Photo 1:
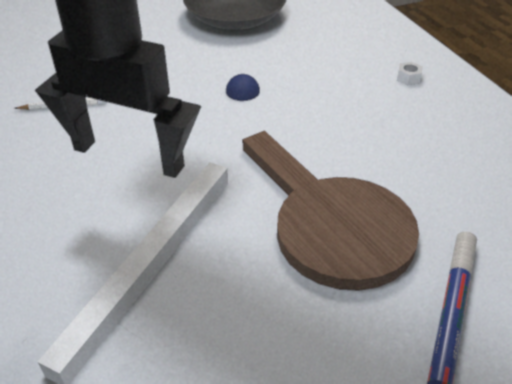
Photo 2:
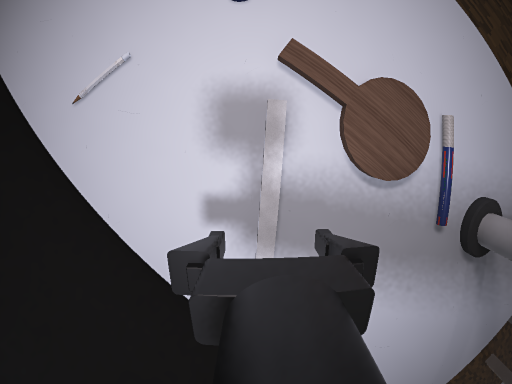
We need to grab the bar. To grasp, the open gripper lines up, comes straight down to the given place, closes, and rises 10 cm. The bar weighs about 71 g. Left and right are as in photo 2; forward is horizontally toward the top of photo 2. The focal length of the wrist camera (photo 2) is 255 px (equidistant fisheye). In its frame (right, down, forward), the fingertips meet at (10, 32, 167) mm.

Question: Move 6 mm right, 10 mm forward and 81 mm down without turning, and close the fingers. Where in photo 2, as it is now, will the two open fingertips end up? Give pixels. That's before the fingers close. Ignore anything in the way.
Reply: (240, 201) and (302, 200)

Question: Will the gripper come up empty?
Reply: Yes.

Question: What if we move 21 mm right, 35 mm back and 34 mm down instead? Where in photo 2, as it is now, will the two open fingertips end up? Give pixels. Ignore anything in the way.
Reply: (256, 265) and (326, 262)

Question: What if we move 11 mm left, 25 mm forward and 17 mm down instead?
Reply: (211, 198) and (295, 197)

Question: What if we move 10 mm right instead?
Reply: (239, 241) and (328, 238)

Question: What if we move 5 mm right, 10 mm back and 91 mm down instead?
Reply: (239, 218) and (298, 217)

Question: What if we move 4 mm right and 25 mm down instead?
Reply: (234, 229) and (313, 228)

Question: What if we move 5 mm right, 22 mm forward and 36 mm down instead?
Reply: (235, 197) and (311, 196)

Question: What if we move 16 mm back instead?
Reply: (226, 263) and (313, 261)

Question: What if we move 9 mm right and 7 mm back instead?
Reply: (238, 251) and (325, 248)
